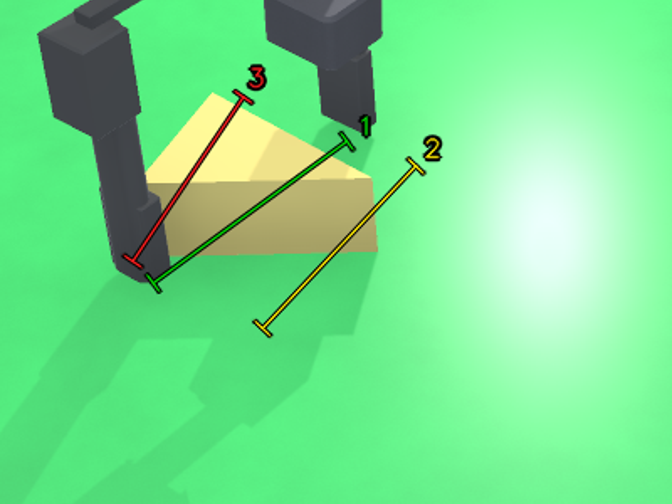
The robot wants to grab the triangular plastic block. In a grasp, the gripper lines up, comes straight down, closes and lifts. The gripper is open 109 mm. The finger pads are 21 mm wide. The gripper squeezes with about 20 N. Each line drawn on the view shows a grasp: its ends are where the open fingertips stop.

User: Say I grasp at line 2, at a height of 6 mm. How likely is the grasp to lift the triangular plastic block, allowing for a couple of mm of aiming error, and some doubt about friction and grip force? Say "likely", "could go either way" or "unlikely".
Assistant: likely
